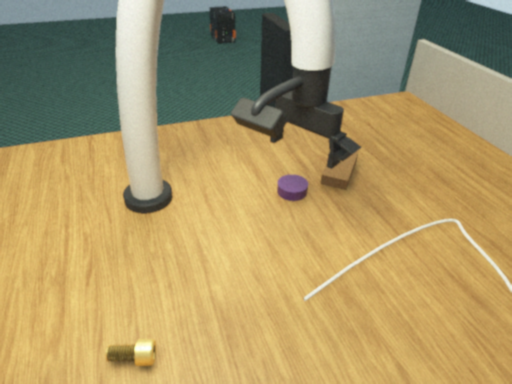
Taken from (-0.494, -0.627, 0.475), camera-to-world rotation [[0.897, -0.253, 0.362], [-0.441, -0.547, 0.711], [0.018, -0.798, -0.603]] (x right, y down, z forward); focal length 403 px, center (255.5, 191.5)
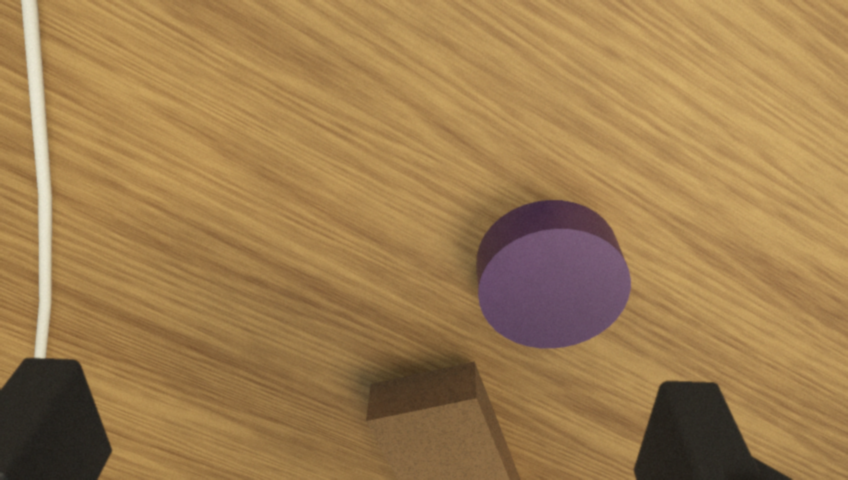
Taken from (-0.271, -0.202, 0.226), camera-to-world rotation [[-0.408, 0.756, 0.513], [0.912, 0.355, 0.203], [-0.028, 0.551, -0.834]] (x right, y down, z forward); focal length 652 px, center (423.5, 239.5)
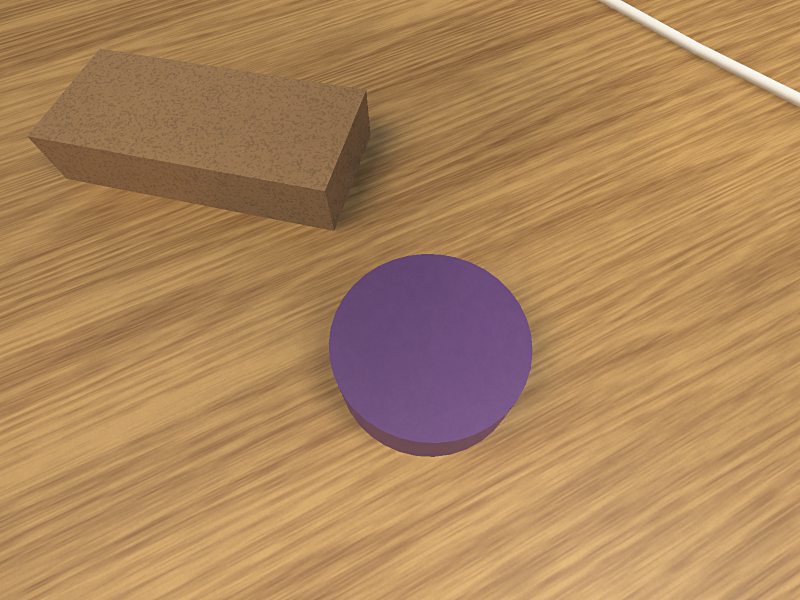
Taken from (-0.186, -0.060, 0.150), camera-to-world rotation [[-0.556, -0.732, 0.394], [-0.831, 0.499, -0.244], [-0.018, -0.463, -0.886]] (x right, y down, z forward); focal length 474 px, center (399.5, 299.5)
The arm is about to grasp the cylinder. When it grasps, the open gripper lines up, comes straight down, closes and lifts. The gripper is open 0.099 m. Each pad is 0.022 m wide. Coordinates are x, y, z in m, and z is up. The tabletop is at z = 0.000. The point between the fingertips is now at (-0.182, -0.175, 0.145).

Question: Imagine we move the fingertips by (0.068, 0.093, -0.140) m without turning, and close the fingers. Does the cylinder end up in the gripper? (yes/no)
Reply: no
